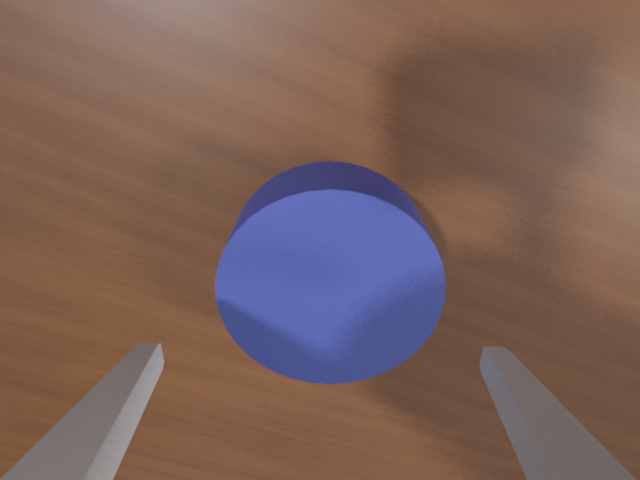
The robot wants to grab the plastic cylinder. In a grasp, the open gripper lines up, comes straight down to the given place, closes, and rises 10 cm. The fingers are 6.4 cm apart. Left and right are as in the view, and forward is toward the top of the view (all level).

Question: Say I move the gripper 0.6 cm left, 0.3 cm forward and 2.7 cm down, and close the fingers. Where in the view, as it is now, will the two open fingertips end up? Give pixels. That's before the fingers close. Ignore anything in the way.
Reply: (174, 272) and (426, 275)

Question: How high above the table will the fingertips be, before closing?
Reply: 1.9 cm

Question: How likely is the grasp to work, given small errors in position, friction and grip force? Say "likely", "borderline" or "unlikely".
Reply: unlikely
